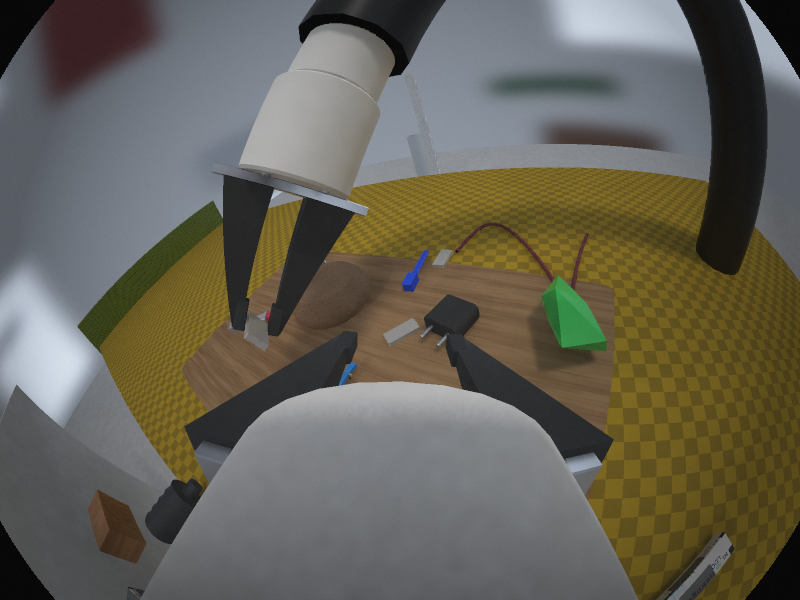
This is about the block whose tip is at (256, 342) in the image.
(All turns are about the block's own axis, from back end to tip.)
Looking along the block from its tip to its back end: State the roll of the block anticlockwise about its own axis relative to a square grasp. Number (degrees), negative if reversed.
-26

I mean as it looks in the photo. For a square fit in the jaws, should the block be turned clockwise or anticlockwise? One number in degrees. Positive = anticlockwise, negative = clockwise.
26

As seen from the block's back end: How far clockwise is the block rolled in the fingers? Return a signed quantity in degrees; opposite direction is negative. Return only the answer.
-26
